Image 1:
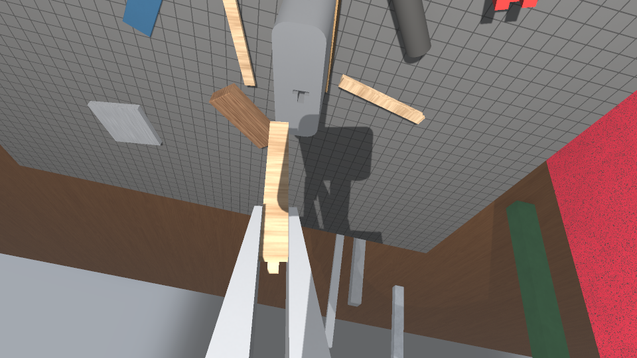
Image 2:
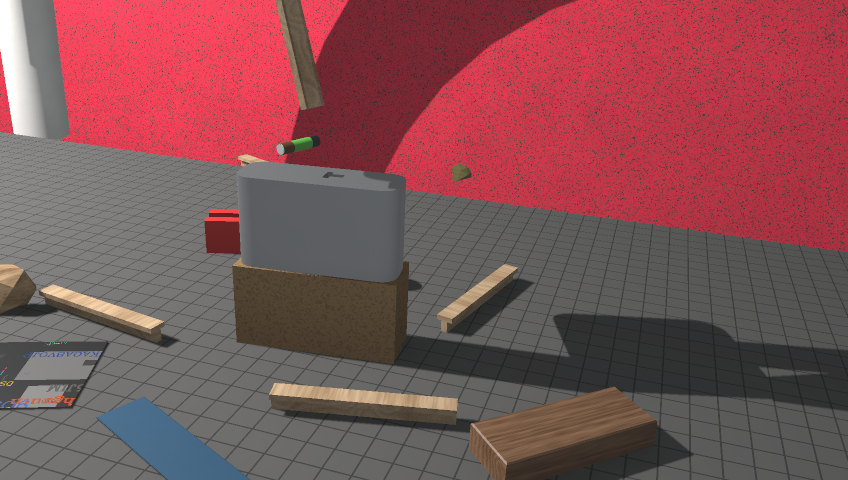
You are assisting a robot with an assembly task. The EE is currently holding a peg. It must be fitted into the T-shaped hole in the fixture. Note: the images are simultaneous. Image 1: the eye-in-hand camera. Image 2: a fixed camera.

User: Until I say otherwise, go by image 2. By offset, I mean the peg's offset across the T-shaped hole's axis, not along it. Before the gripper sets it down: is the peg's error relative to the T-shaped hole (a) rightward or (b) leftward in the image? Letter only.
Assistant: b

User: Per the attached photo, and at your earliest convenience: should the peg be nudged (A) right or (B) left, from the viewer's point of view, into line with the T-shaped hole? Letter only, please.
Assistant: A

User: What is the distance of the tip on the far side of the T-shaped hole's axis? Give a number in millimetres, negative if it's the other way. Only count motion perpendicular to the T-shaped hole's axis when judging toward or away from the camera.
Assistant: -2.9

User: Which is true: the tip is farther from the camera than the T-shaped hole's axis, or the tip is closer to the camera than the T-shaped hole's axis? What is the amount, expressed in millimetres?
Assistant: closer, 2.9 mm

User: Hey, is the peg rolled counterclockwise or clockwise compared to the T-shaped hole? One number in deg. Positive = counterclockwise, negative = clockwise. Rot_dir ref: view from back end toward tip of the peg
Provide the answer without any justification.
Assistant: -1

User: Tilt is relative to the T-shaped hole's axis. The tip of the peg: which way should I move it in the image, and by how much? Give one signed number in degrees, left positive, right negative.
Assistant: 13°

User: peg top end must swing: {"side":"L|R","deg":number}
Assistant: {"side":"R","deg":13}

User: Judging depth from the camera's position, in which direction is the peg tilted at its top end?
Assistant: Away from the camera's position

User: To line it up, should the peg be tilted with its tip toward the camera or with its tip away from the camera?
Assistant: Tilt it 15° with its tip away from the camera.
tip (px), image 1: [279, 129]
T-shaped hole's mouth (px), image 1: [300, 97]
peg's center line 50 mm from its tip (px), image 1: [275, 201]
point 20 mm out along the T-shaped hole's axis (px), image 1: [294, 123]
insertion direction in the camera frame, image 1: [0.14, -0.82, 0.55]
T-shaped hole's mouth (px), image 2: [334, 175]
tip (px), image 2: [314, 107]
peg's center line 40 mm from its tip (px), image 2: [292, 15]
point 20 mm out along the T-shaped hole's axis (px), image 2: [334, 132]
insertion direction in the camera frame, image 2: [-0.04, 0.93, 0.38]
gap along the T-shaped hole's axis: 31.8 mm
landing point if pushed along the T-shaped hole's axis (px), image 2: [314, 177]
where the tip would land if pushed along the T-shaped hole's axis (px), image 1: [291, 85]

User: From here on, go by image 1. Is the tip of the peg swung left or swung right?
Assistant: It's swung left.
